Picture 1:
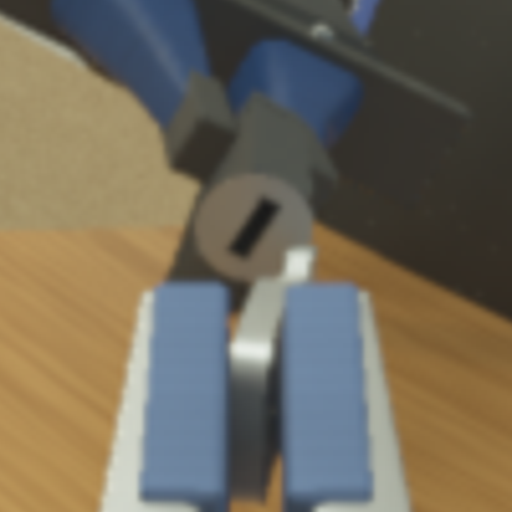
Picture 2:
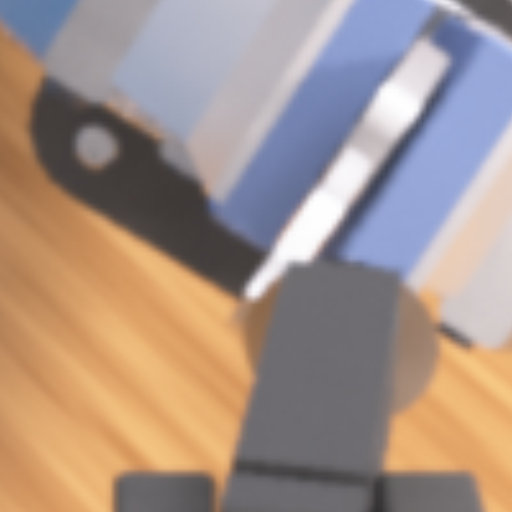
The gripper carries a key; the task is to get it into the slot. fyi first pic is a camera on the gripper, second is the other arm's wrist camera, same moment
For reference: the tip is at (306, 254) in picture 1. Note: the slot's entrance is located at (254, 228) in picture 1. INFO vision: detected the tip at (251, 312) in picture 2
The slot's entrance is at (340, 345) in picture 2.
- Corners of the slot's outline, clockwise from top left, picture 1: (262, 194), (283, 205), (246, 261), (225, 250)
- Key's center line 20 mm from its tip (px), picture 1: (281, 330)
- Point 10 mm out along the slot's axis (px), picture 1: (254, 264)
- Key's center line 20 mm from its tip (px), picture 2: (325, 206)
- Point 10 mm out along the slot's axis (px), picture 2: (354, 275)
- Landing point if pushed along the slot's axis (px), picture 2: (247, 325)
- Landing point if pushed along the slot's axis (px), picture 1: (306, 248)

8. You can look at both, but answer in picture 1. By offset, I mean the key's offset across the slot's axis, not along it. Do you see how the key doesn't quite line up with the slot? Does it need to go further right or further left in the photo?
It needs to go further left.

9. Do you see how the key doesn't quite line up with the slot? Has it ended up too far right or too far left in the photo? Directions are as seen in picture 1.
It's ended up too far right.

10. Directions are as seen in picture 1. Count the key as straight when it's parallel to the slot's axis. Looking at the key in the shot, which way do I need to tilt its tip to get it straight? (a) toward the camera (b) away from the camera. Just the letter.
a

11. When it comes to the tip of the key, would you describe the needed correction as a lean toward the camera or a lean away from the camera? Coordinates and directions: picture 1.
Toward

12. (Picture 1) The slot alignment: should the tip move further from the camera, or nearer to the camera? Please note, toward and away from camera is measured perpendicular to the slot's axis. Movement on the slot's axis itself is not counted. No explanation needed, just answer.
Nearer

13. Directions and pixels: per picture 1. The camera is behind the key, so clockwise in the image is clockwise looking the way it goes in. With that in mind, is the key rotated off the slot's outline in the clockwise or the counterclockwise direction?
It's rotated off in the counterclockwise direction.

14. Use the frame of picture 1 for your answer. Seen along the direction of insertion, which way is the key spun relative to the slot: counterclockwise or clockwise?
It's spun counterclockwise.

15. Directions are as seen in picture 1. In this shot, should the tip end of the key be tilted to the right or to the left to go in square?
It should be tilted to the left.

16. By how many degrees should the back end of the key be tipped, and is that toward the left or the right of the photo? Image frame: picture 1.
9.5°, toward the right.
